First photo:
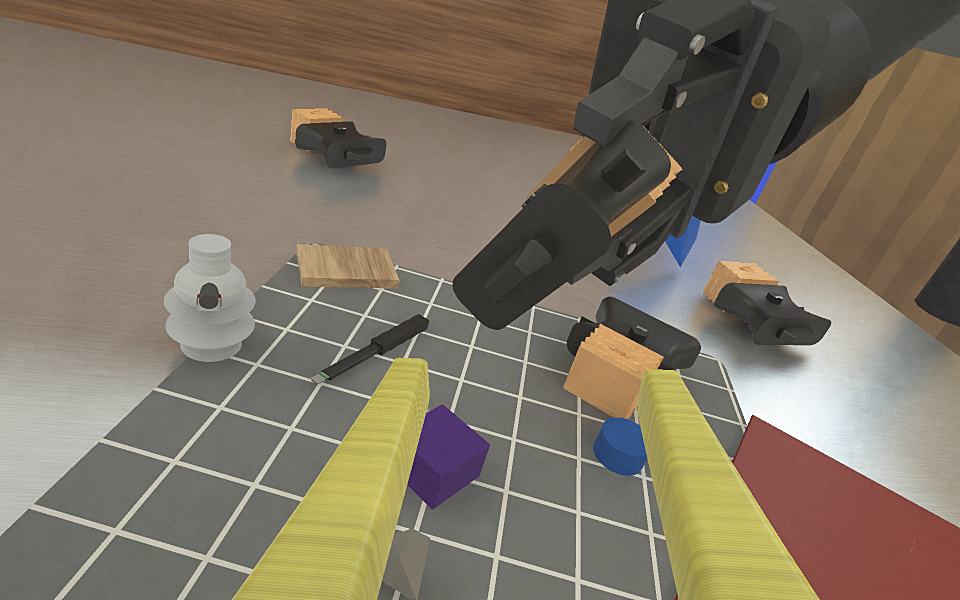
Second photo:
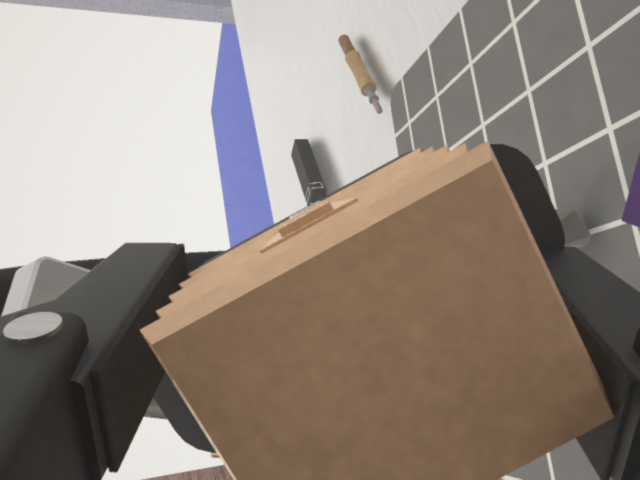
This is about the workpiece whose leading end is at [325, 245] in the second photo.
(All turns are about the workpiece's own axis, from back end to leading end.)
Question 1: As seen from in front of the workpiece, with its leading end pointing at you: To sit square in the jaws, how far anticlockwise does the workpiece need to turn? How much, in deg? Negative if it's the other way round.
+29
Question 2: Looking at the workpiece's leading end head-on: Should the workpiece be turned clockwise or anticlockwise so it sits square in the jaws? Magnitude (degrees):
29° anticlockwise
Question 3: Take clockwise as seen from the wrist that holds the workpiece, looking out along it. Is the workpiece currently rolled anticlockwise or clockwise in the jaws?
anticlockwise
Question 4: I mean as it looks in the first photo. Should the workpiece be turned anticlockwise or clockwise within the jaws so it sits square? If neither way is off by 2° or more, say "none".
anticlockwise
